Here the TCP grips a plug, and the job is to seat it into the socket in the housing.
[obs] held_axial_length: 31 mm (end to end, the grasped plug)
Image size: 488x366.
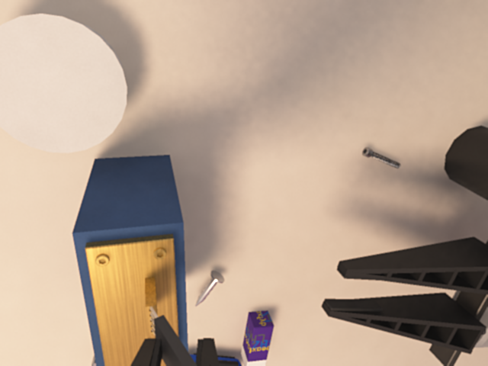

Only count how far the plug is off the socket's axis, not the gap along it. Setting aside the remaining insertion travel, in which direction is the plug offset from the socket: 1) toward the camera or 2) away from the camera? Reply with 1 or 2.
1

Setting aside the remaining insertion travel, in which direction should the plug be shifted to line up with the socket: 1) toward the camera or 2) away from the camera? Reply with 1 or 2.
2

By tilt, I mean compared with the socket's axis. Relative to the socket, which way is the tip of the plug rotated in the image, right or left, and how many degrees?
Left, 21 degrees

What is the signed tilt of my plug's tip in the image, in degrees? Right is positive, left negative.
-21°

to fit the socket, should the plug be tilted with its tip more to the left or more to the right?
right
